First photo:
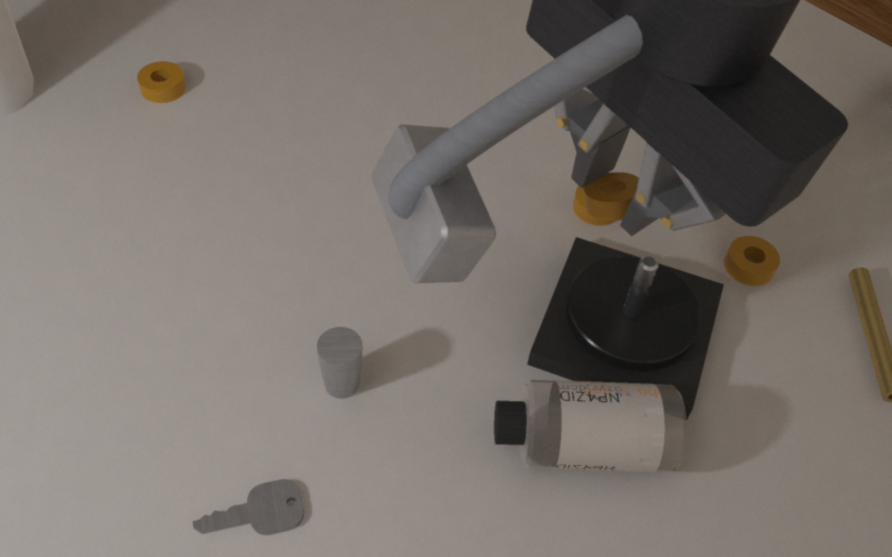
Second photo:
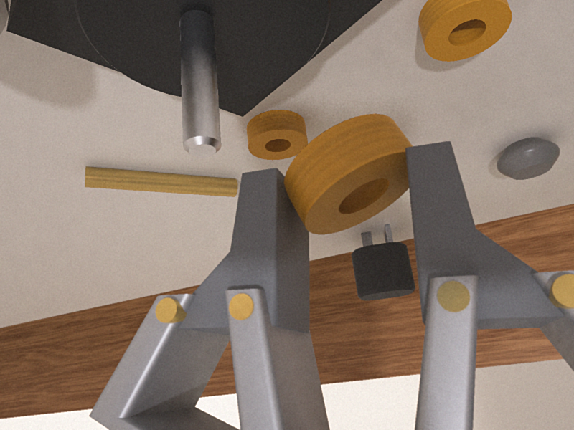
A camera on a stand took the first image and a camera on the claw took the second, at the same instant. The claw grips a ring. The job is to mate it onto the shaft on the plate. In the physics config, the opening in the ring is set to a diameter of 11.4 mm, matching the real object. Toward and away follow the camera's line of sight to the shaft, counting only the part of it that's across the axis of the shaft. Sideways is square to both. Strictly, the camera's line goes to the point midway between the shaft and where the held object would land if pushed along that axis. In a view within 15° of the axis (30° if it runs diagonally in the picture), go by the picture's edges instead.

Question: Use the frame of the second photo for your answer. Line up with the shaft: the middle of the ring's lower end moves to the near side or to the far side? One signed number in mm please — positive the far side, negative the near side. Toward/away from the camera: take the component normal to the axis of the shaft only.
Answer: 4.4
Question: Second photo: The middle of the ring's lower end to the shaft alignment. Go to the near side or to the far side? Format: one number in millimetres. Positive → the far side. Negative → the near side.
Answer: 4.4
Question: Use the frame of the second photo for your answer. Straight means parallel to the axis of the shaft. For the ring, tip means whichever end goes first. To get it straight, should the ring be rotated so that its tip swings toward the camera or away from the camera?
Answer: Toward the camera
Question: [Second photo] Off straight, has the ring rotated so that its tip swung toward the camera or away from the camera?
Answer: Away from the camera
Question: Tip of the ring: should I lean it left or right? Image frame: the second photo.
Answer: Right.
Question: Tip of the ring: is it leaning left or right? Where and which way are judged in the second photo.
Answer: Left.
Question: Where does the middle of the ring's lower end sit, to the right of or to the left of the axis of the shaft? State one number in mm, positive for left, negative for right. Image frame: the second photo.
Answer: -29.1
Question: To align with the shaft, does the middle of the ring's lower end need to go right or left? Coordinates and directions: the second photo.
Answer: left
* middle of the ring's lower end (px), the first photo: (614, 205)
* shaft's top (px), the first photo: (649, 261)
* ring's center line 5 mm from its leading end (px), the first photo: (614, 196)
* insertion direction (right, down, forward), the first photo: [-0.06, 0.62, 0.78]
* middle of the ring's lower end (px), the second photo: (340, 159)
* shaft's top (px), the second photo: (202, 151)
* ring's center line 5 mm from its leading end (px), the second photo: (352, 178)
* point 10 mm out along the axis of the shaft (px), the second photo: (204, 192)
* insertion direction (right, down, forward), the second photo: [-0.10, -0.93, 0.35]
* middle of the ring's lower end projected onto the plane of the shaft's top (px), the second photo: (334, 127)
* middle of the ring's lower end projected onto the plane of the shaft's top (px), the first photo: (611, 217)
